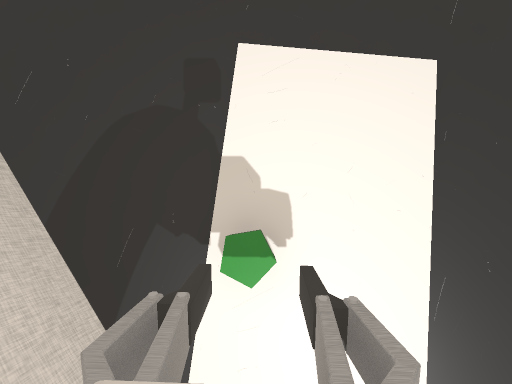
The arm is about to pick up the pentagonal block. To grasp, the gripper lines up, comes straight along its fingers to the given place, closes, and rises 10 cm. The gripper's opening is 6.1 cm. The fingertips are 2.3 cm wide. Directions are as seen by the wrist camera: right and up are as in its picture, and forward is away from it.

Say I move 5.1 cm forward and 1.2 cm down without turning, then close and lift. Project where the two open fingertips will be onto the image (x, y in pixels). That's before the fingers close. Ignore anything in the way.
(222, 272) and (289, 273)

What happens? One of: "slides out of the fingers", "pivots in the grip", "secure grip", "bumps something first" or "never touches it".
secure grip
